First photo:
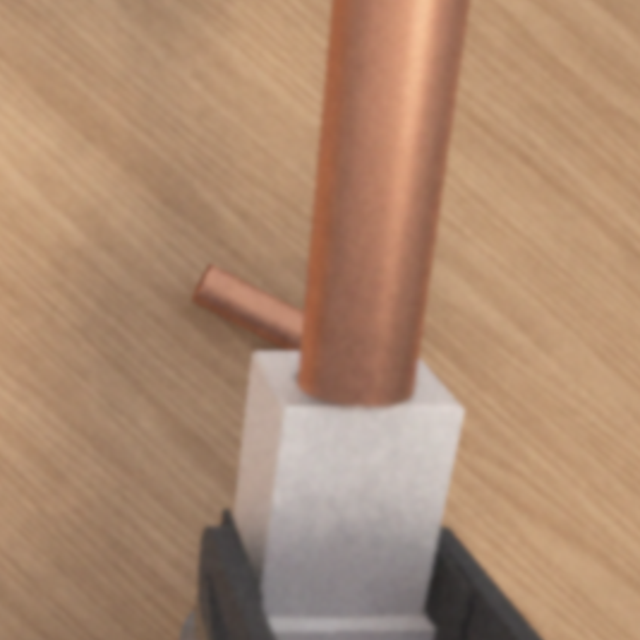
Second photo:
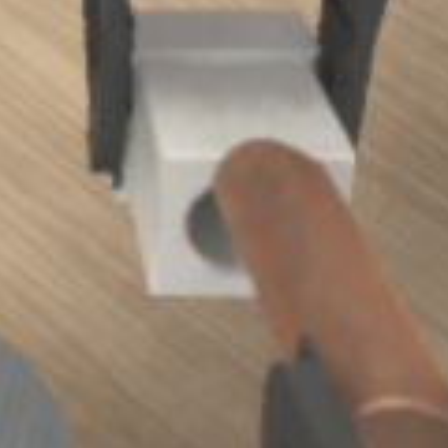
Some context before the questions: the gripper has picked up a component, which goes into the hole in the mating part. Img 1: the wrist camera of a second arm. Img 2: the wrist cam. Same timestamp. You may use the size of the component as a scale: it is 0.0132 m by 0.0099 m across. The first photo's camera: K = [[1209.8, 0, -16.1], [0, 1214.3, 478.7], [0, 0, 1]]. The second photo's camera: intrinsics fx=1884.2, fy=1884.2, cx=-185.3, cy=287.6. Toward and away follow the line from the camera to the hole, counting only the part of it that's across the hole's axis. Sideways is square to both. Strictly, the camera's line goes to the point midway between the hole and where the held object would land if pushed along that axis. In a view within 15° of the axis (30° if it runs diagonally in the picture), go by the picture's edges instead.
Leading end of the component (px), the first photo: (354, 389)
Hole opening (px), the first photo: (353, 377)
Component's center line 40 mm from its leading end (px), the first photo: (396, 26)
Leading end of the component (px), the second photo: (271, 185)
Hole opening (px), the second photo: (251, 227)
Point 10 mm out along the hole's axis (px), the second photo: (265, 267)
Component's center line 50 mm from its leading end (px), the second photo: (388, 419)
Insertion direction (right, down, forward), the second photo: [0.06, -0.45, 0.89]
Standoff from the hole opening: 1 mm
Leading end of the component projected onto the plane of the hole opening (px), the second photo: (270, 182)
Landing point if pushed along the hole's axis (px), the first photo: (353, 396)

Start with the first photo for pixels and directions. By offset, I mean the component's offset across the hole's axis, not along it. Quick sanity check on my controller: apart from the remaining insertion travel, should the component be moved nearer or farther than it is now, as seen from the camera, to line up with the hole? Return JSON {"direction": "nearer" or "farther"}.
{"direction": "farther"}

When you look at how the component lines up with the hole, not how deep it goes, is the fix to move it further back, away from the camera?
Yes

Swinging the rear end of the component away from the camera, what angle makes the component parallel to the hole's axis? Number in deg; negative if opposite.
1

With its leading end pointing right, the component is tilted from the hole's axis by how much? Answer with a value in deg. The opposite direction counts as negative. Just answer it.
2

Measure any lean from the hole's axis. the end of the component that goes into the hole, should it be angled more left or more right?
left

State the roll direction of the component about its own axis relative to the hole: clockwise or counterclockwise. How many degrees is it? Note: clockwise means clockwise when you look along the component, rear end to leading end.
Clockwise, 25°

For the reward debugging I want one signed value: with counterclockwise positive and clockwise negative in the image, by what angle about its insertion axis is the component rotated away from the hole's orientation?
-25°

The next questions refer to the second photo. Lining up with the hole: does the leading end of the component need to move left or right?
Left
